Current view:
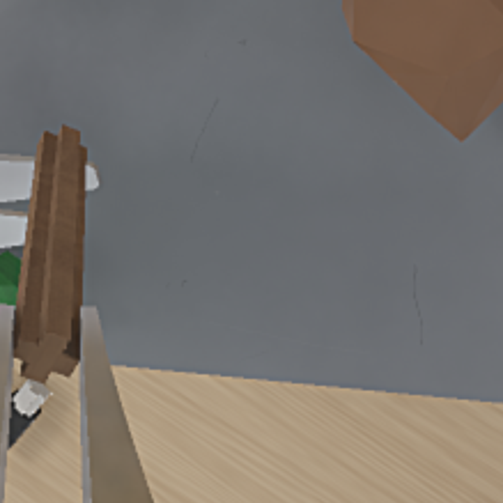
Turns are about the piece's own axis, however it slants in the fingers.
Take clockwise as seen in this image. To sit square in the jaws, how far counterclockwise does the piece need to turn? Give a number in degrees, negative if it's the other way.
23
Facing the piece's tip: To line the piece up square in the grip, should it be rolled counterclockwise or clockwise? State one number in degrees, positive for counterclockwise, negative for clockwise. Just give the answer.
-23
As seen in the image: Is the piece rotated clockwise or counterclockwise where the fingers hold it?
clockwise
